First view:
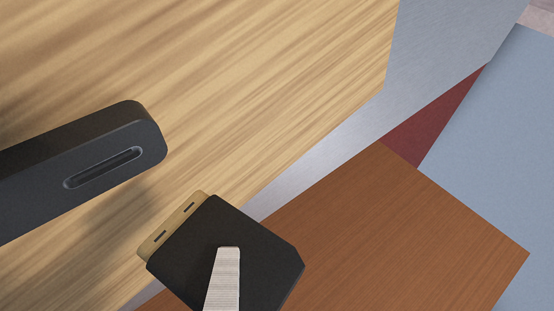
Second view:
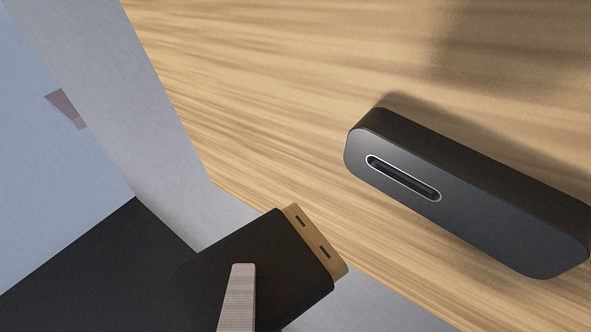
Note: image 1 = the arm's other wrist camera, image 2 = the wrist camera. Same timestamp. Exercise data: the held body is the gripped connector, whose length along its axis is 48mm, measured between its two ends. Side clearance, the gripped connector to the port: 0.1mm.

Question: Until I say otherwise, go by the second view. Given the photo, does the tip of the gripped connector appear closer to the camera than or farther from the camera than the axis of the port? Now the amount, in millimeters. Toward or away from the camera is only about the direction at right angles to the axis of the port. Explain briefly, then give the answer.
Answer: The second view: tip at (319, 235), port at (401, 177)
The first view: tip at (171, 220), port at (105, 166)
Let g be the gap along the axis, d the offset away from the second view's camera, and s the offset to the right in the second view
s ≈ -10.2 mm
In the second view it looks 31.0 mm out along the axis: 0.76 g + 0.65 d + 0.03 s = 31.0
In the first view it looks 26.3 mm out along the axis: 0.7 g - 0.71 d - 0.06 s = 26.3
Solving: g = 39.1 mm, d = 2.4 mm
=> Farther, 2.4 mm
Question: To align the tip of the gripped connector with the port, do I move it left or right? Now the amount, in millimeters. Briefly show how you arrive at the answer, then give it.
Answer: Tip at (319, 235), port at (401, 177)
Gap along the axis ≈ 39.0 mm
Pushed straight in, it lands at (377, 165)
Its miss has a component of 26.9 px left
Scale that way ≈ 2.64 px/mm
Offset = 26.9 / 2.64 = 10.2 mm
=> Right, 10.2 mm
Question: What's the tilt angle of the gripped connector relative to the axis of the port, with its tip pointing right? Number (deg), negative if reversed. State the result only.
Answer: 16
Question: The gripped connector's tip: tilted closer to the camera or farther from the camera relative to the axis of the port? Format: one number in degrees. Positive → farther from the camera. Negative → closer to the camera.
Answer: -4
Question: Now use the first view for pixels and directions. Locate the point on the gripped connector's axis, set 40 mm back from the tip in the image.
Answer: (260, 288)
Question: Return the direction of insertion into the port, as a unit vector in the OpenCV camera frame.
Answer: [-0.63, -0.61, 0.48]
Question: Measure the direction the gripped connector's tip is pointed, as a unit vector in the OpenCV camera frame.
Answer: [-0.82, -0.45, 0.36]
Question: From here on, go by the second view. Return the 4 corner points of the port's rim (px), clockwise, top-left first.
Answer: (369, 153), (442, 193), (435, 202), (366, 163)
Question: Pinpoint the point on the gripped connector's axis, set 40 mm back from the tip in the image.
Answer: (209, 307)
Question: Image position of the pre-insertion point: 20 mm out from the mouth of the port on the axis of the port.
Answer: (375, 212)
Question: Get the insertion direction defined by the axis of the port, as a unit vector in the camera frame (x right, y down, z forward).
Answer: [0.63, -0.60, 0.50]
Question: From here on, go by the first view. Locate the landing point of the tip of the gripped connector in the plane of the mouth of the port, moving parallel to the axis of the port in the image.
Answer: (129, 153)
